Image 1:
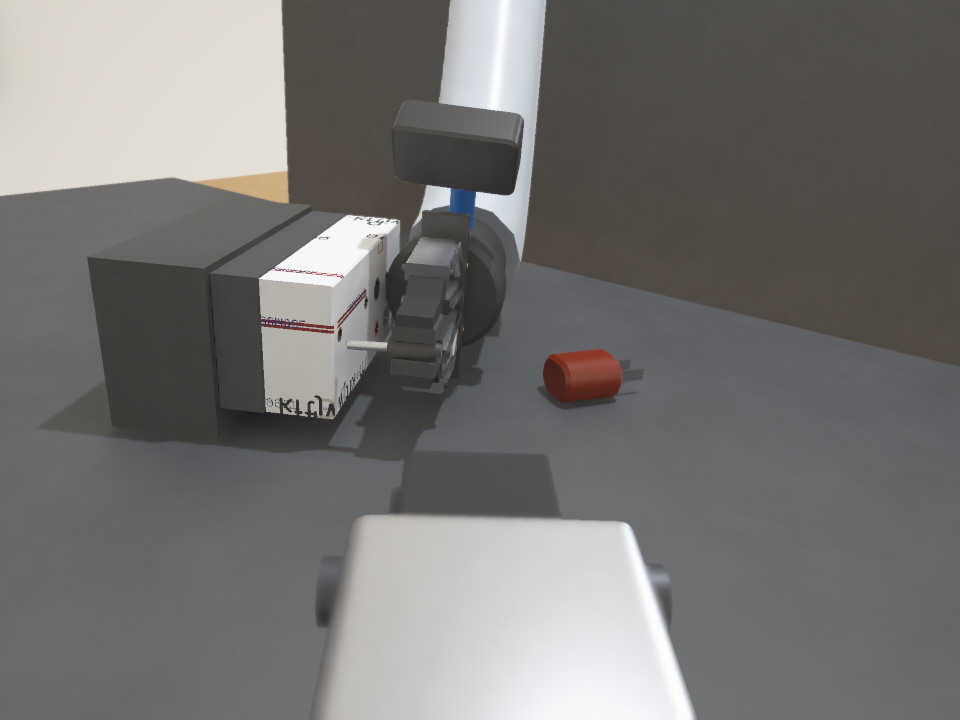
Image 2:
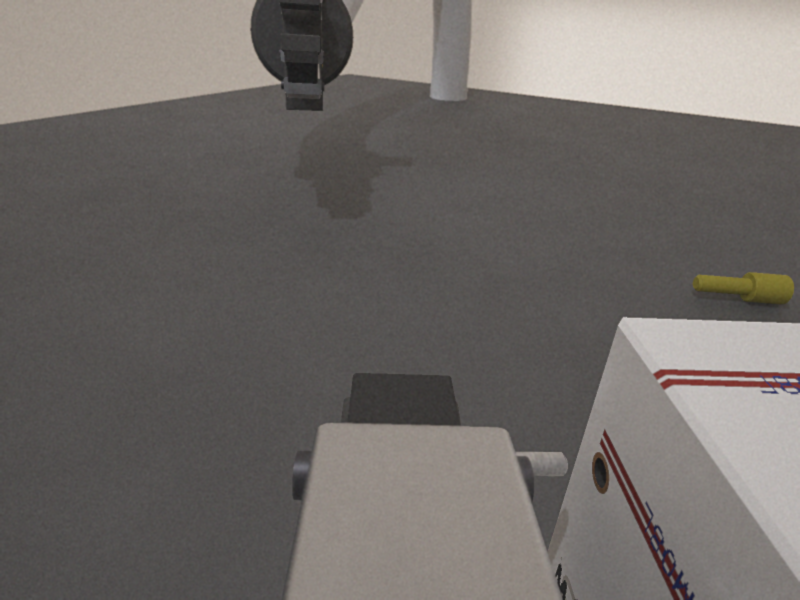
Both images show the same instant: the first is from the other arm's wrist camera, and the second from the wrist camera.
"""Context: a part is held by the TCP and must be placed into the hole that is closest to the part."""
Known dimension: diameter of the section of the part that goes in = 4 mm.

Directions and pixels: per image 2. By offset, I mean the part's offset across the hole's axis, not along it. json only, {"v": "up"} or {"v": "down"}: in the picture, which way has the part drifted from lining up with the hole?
{"v": "up"}

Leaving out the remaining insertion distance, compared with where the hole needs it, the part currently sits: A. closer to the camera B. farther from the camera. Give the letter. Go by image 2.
B

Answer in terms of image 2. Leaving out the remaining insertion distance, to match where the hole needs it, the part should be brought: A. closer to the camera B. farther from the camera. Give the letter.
A

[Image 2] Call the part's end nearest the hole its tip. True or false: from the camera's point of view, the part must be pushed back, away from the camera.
False
